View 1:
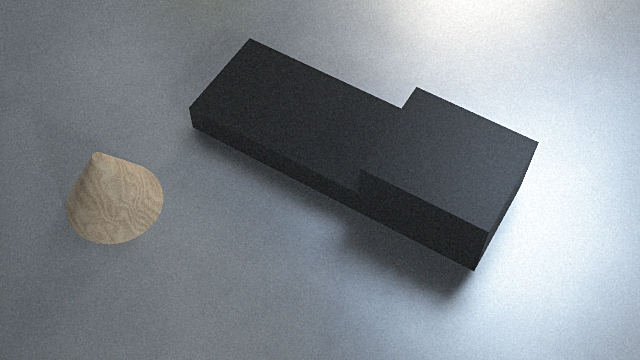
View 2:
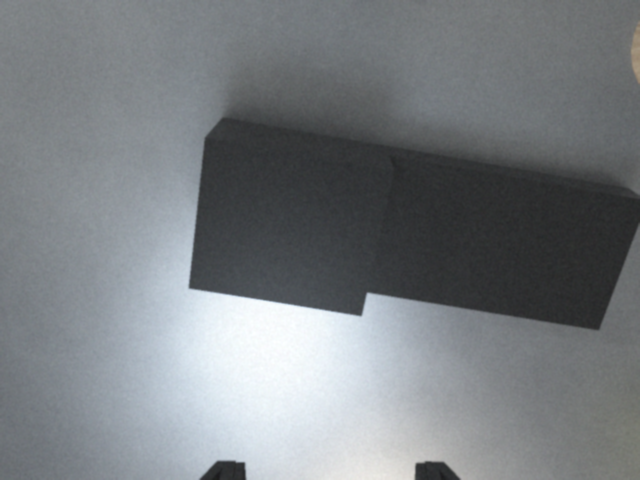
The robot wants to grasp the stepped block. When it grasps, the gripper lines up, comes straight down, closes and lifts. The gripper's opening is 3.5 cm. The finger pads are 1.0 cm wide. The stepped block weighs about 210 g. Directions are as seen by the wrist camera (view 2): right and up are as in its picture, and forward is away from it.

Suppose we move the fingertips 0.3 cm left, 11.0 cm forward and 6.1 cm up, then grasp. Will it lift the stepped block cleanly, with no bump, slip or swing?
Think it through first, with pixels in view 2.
Open fingertips: (272, 212) and (363, 211)
Their height above the table: 1.7 cm
Way in: a finger hits the stepped block at (367, 242).
Answer: No
